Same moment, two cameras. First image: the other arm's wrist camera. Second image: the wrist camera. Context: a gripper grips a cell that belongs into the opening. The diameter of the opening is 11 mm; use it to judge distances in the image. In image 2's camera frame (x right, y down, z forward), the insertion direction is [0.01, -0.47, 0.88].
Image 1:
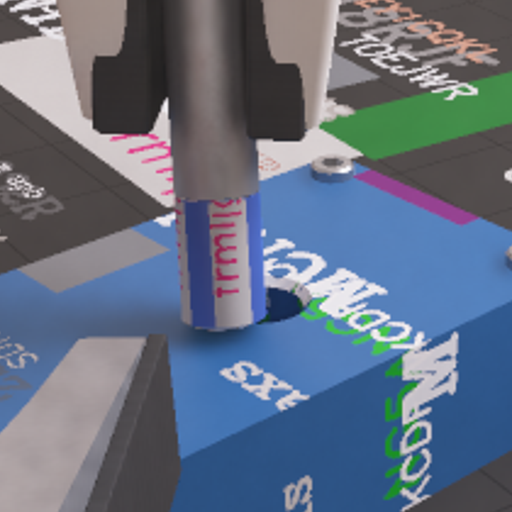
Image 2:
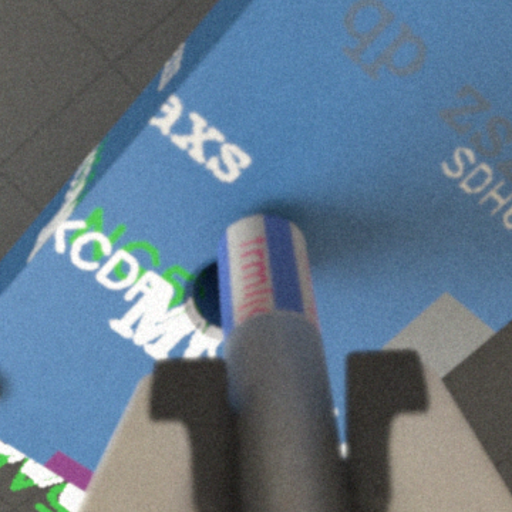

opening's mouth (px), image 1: [260, 298]
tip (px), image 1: [224, 319]
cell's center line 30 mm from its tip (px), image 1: [210, 80]
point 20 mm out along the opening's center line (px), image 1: [256, 157]
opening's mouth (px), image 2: [234, 299]
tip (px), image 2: [261, 247]
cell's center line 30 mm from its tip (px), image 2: [286, 453]
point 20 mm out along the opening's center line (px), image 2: [233, 396]
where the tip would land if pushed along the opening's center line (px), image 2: [260, 242]
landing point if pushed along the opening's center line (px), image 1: [224, 328]
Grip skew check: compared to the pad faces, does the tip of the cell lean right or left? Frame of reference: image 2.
left
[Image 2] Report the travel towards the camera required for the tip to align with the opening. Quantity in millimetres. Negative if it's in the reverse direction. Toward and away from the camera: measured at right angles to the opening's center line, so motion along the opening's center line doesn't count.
-8.0
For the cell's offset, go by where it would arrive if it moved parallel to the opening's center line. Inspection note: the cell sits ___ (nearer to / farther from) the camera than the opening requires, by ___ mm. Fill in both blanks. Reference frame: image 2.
Nearer to, 8.0 mm
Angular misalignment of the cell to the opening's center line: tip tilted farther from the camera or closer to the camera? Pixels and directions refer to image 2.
closer
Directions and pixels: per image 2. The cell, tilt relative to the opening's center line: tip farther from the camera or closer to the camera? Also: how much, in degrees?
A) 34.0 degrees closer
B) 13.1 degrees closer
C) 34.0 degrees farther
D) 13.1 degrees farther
B
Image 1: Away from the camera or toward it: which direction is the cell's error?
Toward the camera.
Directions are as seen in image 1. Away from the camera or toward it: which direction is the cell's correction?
Away from the camera.
